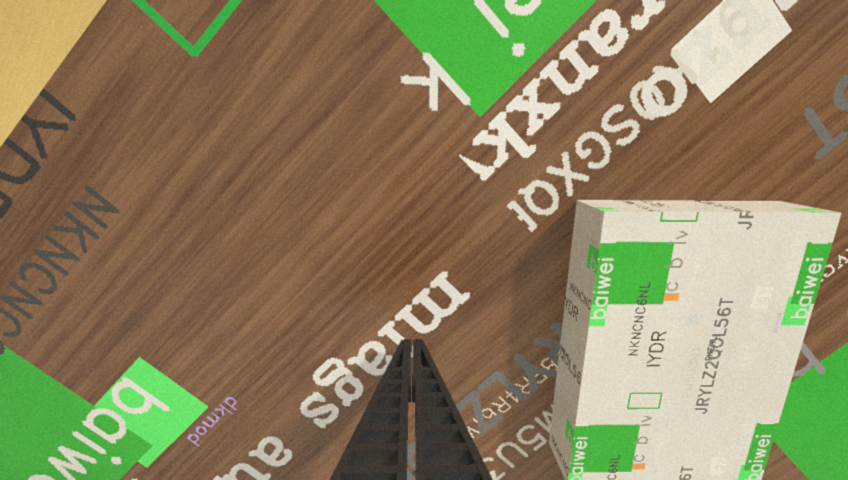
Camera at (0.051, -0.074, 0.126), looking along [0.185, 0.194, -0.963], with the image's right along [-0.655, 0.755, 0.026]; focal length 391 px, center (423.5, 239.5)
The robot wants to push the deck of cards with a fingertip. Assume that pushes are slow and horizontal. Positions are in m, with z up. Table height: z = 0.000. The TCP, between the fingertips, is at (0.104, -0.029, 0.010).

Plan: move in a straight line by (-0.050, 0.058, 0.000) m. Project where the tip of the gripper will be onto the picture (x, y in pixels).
(640, 343)

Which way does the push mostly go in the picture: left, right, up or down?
right

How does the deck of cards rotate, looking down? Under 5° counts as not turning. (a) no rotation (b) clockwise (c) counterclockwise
a
